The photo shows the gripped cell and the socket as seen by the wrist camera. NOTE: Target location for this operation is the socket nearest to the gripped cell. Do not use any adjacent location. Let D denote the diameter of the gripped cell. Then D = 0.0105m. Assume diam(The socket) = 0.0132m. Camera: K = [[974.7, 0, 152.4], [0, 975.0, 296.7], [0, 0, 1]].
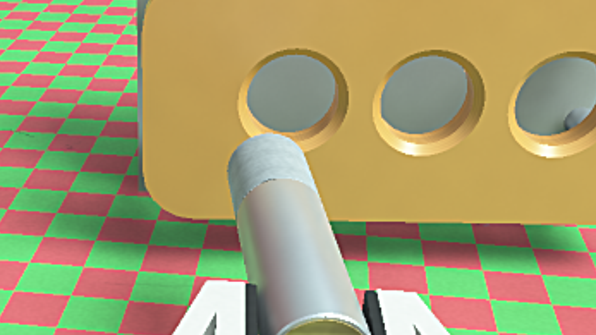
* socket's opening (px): (293, 102)
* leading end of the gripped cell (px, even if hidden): (266, 169)
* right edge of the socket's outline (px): (339, 92)
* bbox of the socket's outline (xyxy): [246, 57, 339, 145]
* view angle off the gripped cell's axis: 25°
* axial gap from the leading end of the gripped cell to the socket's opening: 14 mm
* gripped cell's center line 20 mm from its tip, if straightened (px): (277, 240)
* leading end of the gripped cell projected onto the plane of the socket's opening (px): (260, 129)

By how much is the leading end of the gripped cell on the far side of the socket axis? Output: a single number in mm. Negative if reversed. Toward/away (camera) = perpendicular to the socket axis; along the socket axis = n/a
3

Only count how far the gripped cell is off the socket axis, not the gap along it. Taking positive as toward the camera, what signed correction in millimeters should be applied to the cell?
+3 mm

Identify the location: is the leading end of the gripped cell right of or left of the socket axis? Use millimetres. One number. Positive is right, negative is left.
-5

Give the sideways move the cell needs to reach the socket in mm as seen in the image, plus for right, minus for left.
+5 mm

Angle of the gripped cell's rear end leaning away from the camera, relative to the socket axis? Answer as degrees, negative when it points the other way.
1
